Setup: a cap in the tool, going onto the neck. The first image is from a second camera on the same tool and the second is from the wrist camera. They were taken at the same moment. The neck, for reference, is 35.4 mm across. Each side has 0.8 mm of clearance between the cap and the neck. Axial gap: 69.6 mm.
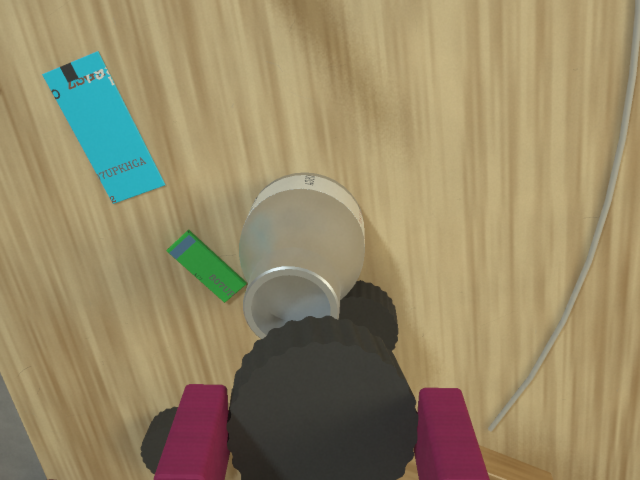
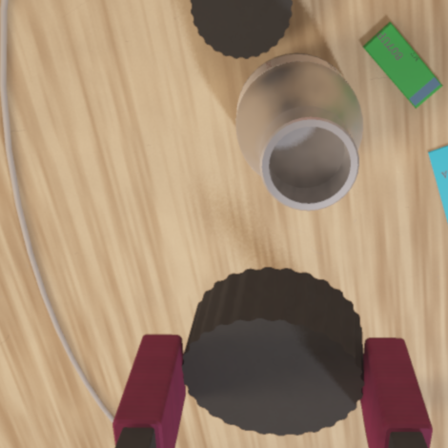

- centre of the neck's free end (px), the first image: [290, 310]
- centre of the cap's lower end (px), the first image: [318, 397]
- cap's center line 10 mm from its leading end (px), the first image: [321, 418]
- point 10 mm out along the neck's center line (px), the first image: [287, 325]
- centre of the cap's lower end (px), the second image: [277, 329]
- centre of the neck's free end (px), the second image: [309, 166]
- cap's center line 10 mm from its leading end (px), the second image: [273, 361]
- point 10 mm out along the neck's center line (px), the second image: [312, 176]
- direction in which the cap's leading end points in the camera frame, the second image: [0.10, -0.58, 0.81]
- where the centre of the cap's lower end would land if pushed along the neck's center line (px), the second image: [270, 213]
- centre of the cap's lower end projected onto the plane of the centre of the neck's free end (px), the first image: [329, 266]

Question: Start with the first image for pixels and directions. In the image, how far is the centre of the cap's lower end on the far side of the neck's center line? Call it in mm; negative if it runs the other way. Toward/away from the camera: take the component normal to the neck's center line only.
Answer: -20

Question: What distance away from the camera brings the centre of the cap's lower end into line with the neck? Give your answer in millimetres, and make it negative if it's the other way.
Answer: 20

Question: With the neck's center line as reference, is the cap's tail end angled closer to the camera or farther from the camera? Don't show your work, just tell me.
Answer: closer

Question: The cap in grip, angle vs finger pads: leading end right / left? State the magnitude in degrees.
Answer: 5° left

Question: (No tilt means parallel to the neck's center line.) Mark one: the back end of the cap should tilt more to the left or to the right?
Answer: left

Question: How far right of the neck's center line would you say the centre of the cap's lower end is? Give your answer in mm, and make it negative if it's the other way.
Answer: 12

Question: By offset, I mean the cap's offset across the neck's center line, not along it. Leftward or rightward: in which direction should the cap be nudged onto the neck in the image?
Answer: Leftward

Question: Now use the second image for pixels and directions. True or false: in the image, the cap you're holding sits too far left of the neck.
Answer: True

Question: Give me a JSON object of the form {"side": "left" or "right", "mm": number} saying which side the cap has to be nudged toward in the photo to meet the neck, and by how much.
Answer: {"side": "right", "mm": 17}
